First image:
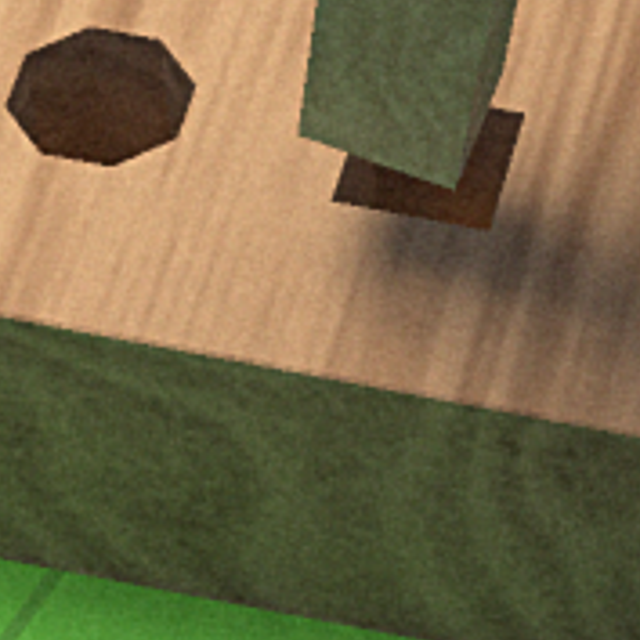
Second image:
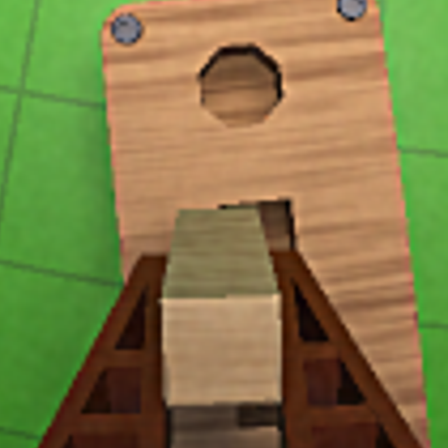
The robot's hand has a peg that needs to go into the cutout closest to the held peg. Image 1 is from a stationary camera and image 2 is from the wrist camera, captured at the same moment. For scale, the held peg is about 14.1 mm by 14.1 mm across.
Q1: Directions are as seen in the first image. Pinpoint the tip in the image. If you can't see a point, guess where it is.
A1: (400, 109)

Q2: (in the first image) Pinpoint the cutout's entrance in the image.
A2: (429, 156)

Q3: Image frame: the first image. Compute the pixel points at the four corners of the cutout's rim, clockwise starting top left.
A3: (369, 84), (525, 113), (489, 231), (330, 201)

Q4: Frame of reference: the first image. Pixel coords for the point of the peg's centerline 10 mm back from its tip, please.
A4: (414, 30)

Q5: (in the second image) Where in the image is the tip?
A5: (218, 245)

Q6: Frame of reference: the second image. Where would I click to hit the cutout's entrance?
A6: (257, 238)

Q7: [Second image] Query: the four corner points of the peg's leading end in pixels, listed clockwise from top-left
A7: (181, 212), (252, 210), (254, 277), (184, 279)

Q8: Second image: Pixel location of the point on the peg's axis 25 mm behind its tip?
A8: (219, 279)

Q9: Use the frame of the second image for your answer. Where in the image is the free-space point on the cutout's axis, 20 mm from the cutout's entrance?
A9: (262, 246)

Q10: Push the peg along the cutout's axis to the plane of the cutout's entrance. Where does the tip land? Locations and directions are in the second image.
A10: (218, 240)

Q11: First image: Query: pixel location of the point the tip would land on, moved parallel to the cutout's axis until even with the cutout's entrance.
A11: (403, 217)

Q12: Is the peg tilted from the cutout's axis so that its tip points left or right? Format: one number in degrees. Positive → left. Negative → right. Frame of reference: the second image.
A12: 0

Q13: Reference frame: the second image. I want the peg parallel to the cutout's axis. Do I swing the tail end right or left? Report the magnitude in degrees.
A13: 0 degrees

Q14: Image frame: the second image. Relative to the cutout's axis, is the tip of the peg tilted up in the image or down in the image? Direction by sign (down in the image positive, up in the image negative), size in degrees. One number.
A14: -8

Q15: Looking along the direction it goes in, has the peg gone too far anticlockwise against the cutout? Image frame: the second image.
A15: No

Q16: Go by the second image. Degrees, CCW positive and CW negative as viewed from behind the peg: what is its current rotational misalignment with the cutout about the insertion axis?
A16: -4°
